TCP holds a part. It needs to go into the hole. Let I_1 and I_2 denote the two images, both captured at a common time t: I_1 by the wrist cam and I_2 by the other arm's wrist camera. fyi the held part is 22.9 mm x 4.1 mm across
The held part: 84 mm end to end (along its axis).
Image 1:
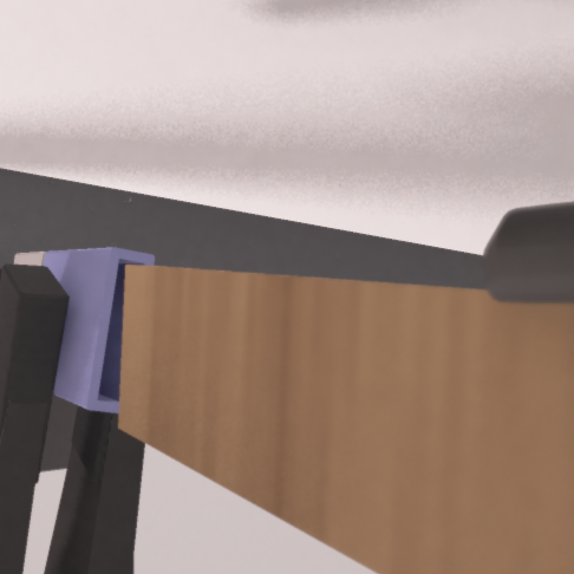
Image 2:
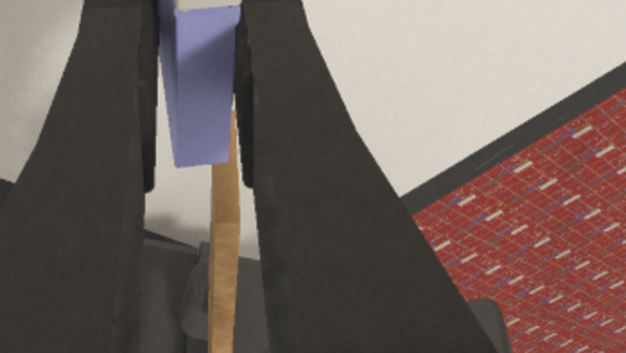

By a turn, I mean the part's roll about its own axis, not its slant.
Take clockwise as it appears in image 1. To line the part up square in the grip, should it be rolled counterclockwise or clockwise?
counterclockwise
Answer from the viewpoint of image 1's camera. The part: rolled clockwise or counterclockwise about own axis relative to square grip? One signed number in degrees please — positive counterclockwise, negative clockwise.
-9
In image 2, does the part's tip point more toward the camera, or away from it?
toward
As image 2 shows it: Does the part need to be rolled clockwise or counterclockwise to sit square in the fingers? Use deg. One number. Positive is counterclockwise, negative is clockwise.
-9
